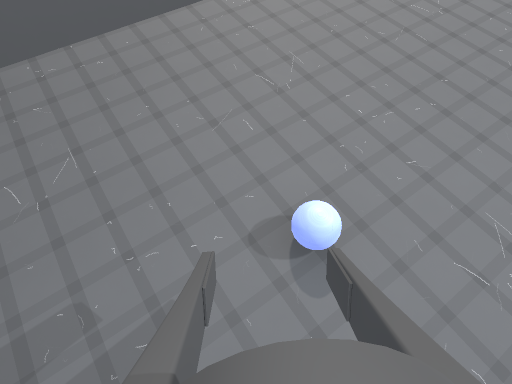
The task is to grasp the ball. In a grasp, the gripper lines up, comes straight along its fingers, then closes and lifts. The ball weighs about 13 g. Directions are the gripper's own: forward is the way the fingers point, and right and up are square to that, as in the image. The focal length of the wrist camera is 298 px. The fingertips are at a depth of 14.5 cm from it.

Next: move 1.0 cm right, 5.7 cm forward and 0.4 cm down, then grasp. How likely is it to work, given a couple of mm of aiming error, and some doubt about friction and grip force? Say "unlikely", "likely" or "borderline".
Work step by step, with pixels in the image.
Open fingertips: [239, 231] and [319, 229]
Their height above the table: 2.2 cm
Way in: a finger hits the ball at [323, 231].
Answer: unlikely

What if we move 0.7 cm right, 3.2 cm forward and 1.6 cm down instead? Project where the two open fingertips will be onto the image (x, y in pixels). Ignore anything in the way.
[233, 265] and [323, 262]

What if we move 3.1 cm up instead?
[212, 204] and [329, 201]

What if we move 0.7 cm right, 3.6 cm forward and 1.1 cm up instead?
[233, 220] and [324, 217]

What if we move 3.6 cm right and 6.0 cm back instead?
[317, 364] and [499, 357]
